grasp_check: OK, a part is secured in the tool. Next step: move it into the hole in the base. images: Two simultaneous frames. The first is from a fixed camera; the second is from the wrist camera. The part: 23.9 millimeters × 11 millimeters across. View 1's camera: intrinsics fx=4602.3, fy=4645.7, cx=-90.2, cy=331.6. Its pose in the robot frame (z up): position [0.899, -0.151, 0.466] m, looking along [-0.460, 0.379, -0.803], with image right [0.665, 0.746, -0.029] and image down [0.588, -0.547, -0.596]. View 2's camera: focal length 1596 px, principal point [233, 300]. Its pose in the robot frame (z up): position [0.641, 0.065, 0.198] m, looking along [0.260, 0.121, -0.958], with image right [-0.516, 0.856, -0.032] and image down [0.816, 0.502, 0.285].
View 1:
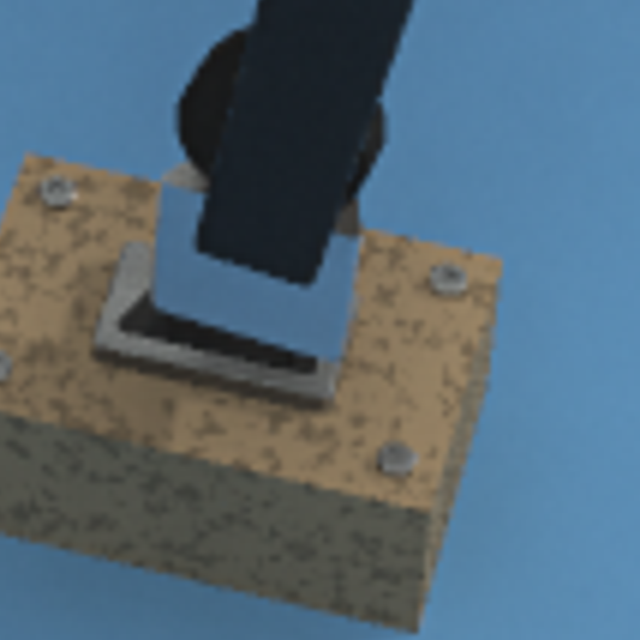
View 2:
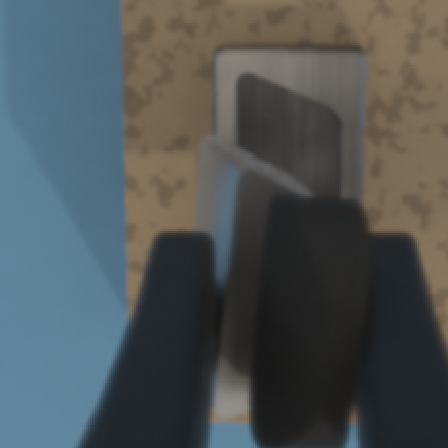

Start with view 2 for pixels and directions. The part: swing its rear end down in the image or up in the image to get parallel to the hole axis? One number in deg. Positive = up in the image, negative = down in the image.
0
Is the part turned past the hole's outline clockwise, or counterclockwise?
clockwise
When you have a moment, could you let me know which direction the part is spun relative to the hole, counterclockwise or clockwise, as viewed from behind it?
Clockwise
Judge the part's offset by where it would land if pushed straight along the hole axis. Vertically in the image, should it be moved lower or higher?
Higher
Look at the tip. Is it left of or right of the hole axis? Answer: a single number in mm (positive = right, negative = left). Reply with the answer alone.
-4.9
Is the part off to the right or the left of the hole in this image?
The left
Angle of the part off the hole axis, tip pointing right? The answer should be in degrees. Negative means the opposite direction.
-14
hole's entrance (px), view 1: [226, 316]
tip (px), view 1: [258, 308]
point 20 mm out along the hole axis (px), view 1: [231, 210]
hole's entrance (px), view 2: [288, 183]
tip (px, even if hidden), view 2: [240, 249]
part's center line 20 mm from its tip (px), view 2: [287, 303]
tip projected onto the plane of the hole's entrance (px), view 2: [243, 227]
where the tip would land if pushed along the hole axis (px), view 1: [256, 357]
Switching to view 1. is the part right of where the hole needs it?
yes
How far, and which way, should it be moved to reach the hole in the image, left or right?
3.7 mm left
